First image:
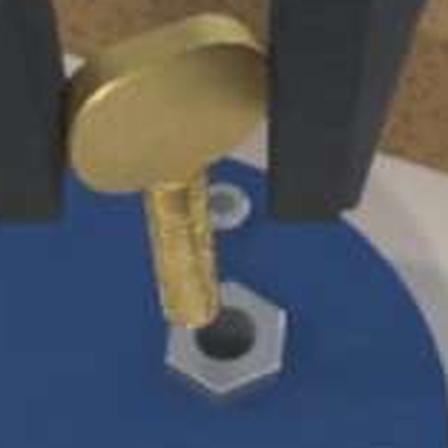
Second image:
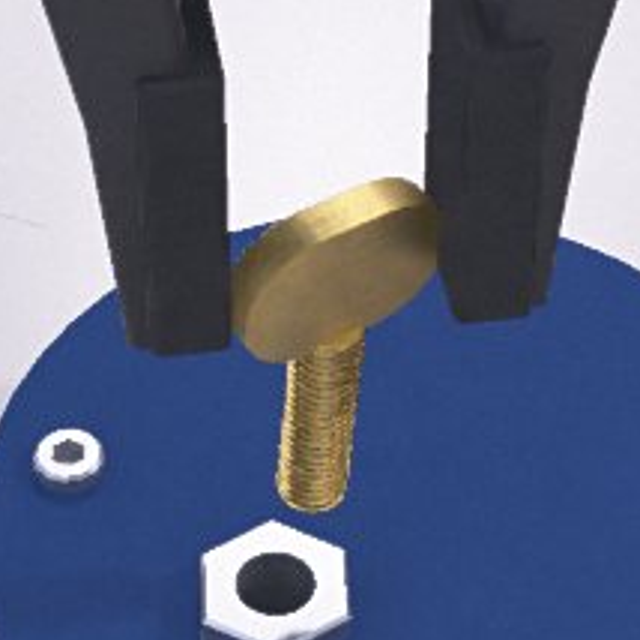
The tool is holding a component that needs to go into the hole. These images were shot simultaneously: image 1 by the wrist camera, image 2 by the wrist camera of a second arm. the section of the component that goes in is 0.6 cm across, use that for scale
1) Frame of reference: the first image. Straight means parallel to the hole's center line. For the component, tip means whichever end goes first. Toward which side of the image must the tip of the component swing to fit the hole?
Left
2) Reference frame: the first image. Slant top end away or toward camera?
toward
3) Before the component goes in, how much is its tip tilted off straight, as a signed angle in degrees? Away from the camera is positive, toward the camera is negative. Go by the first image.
-4.2°
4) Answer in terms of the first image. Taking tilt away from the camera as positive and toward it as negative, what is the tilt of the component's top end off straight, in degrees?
+4.2°
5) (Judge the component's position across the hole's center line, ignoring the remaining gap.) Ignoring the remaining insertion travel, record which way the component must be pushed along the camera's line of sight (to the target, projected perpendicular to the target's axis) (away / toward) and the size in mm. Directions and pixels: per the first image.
Away, 2.1 mm
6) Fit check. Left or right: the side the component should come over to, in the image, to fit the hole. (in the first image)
Right
